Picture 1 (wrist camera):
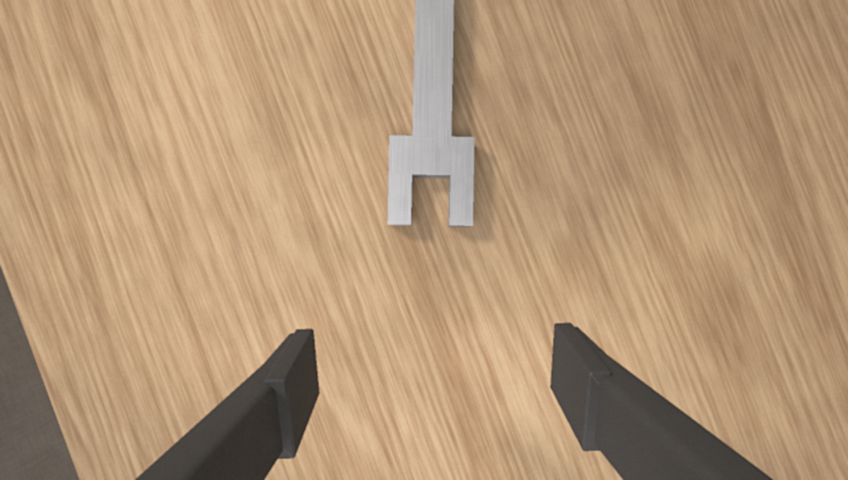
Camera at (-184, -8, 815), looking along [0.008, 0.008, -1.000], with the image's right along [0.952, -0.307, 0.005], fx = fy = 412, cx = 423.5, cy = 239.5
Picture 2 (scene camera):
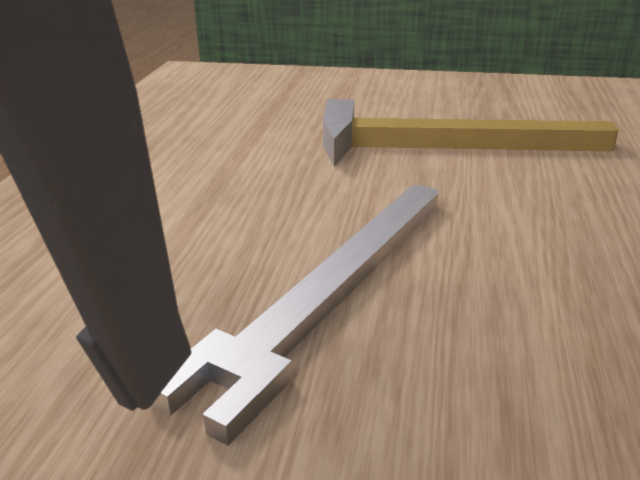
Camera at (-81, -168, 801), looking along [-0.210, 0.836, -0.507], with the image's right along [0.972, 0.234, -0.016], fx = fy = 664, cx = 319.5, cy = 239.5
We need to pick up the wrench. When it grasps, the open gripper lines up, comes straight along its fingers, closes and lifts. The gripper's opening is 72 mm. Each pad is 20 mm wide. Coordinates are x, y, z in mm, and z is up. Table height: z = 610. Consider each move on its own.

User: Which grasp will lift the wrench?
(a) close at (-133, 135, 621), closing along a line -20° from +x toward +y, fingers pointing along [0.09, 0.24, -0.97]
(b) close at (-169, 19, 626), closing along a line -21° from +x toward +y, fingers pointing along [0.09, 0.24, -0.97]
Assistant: (a)
